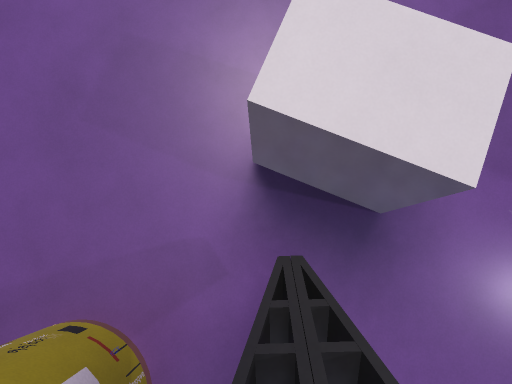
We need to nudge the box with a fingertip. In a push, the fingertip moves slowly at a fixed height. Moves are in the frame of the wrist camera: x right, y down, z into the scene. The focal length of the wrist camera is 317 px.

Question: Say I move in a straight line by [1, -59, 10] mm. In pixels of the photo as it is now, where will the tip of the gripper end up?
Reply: [290, 115]

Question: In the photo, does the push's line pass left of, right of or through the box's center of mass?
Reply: Left of it

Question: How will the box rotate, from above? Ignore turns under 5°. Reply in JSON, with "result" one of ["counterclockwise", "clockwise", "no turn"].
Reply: {"result": "clockwise"}
